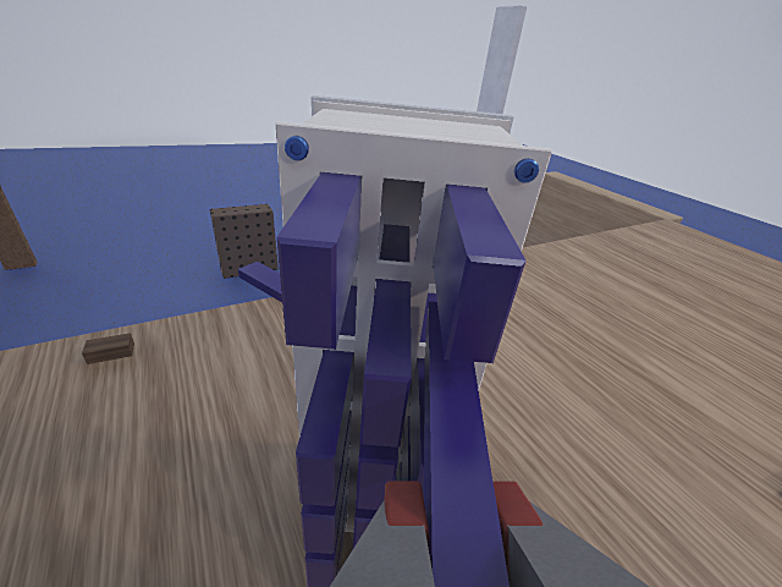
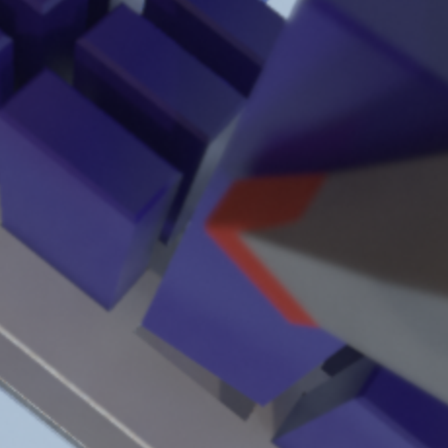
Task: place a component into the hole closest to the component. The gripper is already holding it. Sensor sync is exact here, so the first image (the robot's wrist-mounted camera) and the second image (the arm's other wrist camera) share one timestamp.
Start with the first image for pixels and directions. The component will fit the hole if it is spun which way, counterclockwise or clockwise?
clockwise
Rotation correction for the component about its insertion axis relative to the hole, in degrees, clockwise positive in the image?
+5
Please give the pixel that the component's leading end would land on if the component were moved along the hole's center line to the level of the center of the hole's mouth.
[441, 318]
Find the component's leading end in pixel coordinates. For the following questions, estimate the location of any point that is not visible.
[443, 333]
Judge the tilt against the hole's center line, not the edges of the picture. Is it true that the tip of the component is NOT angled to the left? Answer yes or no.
yes
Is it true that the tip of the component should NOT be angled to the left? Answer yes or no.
no
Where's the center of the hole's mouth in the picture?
[440, 318]
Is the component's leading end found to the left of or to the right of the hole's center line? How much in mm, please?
right, 0.2 mm
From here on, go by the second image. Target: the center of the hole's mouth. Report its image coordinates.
[207, 352]
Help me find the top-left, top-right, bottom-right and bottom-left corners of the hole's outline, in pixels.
[172, 286], [280, 372], [245, 422], [133, 332]
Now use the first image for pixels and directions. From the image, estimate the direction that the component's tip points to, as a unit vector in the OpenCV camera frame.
[0.08, -0.54, 0.84]
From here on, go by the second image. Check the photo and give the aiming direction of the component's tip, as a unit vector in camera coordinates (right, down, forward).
[-0.29, 0.42, 0.86]
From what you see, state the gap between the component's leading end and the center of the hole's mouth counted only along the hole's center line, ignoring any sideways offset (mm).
8.2 mm
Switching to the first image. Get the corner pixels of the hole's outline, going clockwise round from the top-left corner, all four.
[429, 283], [465, 286], [451, 348], [418, 346]
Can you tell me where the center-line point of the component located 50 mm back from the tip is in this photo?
[453, 487]
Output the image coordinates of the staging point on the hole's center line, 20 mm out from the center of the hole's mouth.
[445, 359]
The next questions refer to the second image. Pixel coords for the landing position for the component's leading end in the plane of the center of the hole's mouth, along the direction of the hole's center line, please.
[207, 353]
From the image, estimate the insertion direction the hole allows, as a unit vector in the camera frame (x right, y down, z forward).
[-0.27, 0.39, 0.88]
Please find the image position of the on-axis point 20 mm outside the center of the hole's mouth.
[232, 323]
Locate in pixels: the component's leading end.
[216, 342]
